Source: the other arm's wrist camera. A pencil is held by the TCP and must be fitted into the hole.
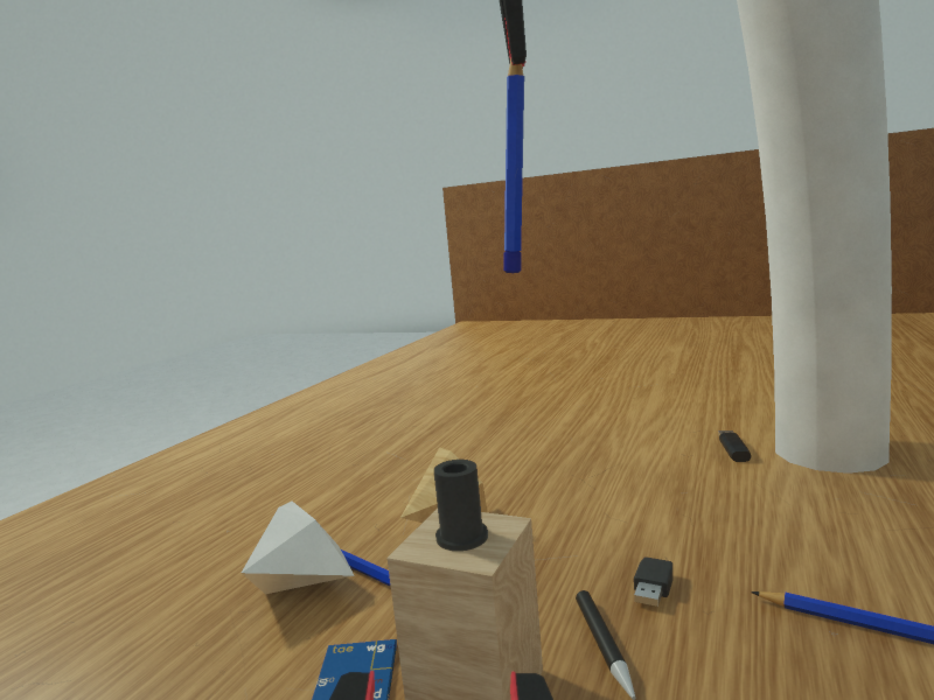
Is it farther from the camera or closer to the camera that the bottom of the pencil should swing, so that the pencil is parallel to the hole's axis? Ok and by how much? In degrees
3 degrees closer
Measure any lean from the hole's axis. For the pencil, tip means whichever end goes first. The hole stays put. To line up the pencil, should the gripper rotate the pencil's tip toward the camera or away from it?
Rotate the tip 3° toward the camera.
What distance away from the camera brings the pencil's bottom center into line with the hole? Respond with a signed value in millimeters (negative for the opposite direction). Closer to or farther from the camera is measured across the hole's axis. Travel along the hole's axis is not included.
-32
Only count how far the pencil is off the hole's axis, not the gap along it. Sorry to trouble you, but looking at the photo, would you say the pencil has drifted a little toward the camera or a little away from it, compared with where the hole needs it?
away
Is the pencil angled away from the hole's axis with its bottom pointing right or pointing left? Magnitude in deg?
5 degrees left
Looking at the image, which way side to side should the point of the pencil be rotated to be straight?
Right
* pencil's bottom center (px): x=512, y=272
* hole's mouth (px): x=455, y=467
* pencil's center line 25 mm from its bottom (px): x=513, y=213
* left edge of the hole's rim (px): x=443, y=468
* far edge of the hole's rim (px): x=455, y=463
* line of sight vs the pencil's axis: 83 degrees
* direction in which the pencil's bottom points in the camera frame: [0.00, 0.97, 0.23]
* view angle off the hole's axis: 67 degrees
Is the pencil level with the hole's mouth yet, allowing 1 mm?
no
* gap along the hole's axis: 74 mm
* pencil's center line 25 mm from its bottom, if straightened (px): x=507, y=214
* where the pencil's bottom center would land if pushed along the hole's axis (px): x=524, y=434
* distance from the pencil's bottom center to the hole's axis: 44 mm
